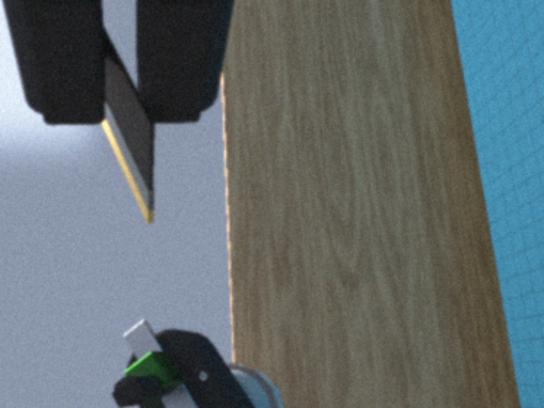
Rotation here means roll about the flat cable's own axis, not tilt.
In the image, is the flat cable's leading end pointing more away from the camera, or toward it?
Away
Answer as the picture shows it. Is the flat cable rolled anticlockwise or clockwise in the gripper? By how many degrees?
19° anticlockwise
